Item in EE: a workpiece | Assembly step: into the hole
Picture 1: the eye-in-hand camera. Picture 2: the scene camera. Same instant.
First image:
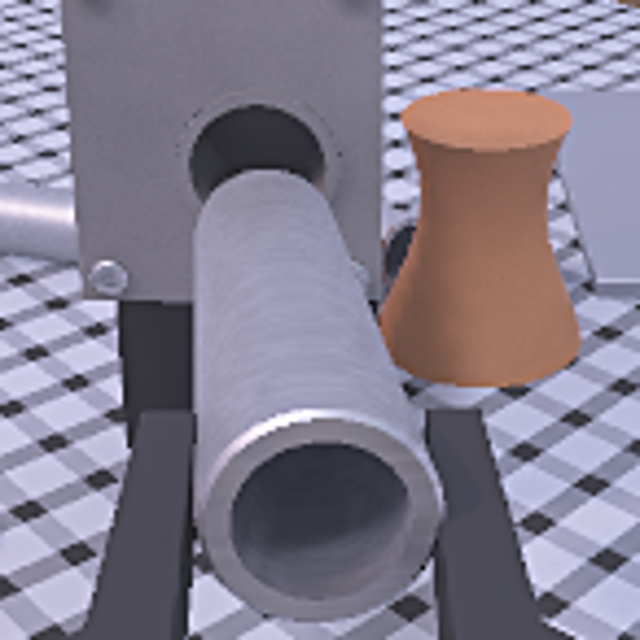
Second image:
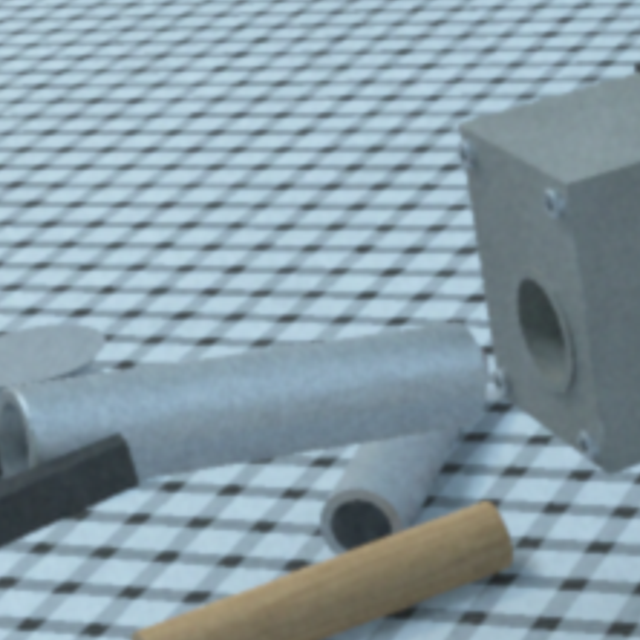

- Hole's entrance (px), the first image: [257, 168]
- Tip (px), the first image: [266, 237]
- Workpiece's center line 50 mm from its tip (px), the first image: [286, 343]
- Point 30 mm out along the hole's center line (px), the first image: [248, 247]
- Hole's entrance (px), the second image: [541, 330]
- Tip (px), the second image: [460, 373]
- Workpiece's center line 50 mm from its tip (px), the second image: [243, 407]
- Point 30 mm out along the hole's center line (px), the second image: [413, 370]
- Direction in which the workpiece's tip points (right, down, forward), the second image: [0.87, -0.10, 0.48]
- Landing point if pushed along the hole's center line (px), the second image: [547, 345]
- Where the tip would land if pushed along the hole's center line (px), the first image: [270, 184]

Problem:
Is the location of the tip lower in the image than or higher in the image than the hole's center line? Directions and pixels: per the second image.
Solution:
Lower

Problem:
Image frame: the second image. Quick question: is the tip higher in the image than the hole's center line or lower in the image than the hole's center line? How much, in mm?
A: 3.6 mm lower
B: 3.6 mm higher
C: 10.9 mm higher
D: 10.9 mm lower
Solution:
A

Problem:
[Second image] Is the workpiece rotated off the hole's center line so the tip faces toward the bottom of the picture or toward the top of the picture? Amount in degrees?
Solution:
Down, 8 degrees

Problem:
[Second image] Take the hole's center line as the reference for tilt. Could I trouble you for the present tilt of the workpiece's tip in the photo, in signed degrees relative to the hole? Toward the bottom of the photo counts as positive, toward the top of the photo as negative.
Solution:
+8°

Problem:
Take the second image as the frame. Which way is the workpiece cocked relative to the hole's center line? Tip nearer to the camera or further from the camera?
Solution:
Further

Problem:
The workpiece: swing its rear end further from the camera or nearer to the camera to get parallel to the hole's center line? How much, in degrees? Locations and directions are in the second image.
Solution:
Further, 9 degrees

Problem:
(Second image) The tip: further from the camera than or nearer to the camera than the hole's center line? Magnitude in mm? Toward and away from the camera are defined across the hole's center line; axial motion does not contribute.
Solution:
Nearer, 0.7 mm

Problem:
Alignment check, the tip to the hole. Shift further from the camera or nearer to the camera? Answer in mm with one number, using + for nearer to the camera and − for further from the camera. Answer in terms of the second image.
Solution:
-0.7

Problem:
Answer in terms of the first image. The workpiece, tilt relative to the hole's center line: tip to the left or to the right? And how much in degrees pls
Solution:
Left, 4 degrees

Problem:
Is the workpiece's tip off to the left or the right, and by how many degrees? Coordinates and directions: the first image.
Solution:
The left, 4°
